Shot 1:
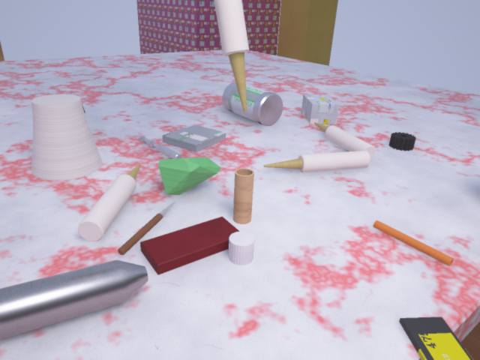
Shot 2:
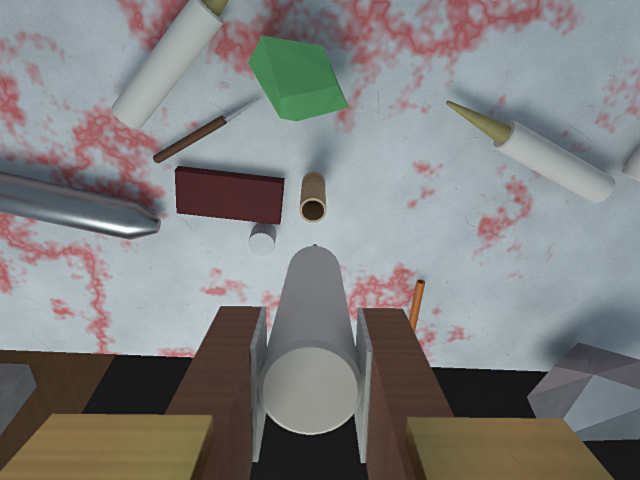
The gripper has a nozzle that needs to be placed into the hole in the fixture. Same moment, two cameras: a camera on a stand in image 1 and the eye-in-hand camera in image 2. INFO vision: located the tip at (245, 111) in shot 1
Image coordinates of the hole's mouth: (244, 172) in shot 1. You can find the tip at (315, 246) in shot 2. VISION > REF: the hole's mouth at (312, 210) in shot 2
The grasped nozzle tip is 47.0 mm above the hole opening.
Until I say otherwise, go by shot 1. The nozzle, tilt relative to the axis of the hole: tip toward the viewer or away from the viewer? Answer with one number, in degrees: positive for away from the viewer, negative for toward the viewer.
-13
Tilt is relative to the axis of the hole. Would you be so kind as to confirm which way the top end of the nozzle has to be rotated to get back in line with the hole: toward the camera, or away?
Toward
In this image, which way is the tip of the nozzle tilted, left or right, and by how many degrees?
Right, 12 degrees
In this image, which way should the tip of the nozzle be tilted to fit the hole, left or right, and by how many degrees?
Left, 12 degrees
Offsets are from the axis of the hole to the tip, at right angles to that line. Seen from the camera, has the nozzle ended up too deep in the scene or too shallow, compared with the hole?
Too deep
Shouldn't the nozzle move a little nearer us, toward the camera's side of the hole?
Yes
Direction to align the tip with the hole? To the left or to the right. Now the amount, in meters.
0.002 m right
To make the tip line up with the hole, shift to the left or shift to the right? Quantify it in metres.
0.002 m right
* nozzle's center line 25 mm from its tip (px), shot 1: (239, 76)
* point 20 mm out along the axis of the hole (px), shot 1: (245, 148)
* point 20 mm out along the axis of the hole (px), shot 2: (312, 226)
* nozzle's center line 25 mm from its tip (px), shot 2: (314, 259)
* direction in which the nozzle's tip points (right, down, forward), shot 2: [0.00, -0.20, 0.98]
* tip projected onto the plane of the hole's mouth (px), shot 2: (315, 204)
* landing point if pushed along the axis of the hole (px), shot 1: (242, 170)
